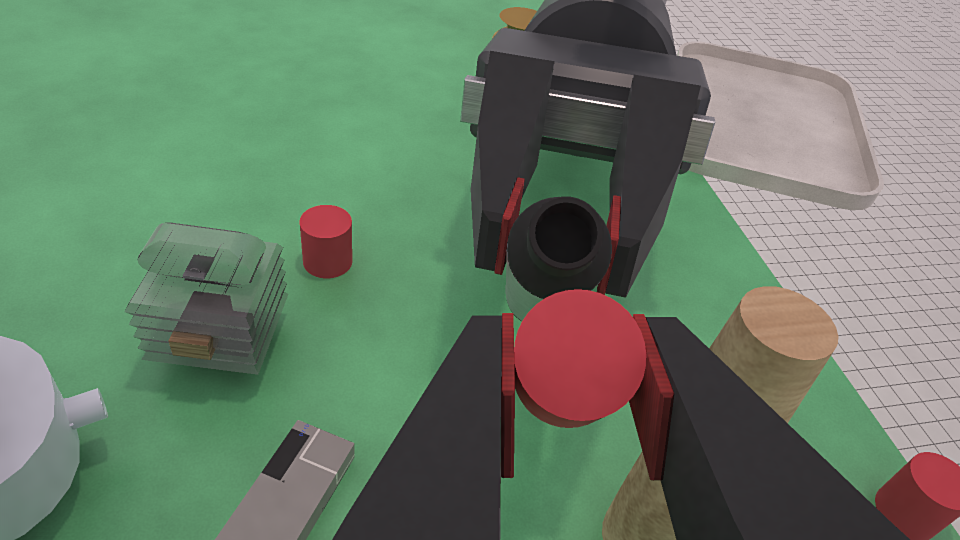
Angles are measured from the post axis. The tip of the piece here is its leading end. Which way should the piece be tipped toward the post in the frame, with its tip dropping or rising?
rising
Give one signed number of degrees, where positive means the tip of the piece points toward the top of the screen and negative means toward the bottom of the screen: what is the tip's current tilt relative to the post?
-7
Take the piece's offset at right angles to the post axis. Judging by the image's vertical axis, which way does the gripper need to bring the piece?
Up
